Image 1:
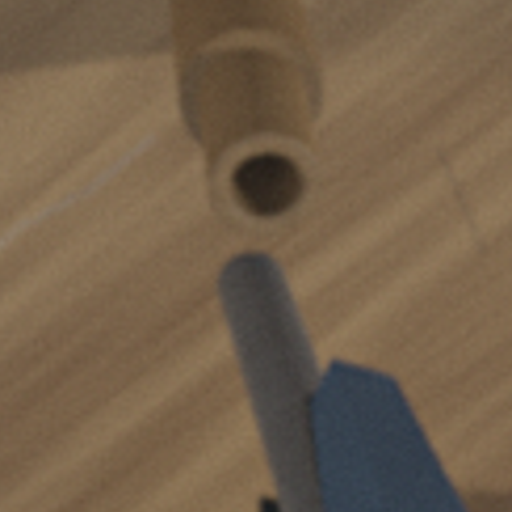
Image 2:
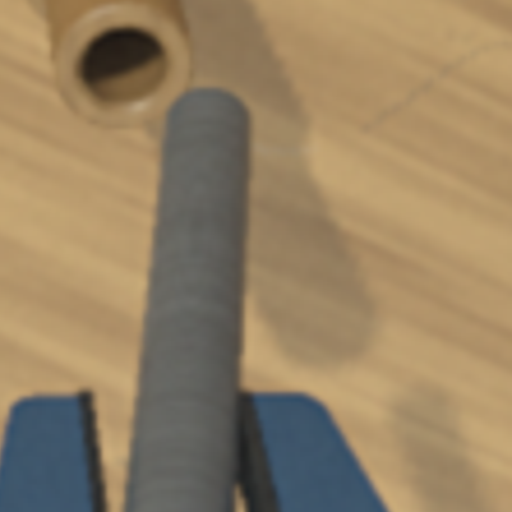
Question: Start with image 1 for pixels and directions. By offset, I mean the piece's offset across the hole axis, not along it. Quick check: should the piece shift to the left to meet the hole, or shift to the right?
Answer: It should shift to the right.
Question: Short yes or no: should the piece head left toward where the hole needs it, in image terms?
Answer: No
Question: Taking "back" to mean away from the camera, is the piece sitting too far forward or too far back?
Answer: too far back
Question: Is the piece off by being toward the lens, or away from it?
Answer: Away from the lens, 4.7 mm.
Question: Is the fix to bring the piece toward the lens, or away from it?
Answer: Toward the lens, 4.7 mm.
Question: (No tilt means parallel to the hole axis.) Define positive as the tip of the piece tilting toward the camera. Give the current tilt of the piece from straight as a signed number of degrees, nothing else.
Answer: -7
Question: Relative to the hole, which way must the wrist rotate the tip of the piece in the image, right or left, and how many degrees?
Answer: Right, 4 degrees
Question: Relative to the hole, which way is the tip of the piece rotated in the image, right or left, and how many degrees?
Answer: Left, 4 degrees
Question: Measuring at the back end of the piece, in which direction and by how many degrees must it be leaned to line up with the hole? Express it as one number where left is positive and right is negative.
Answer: +4°
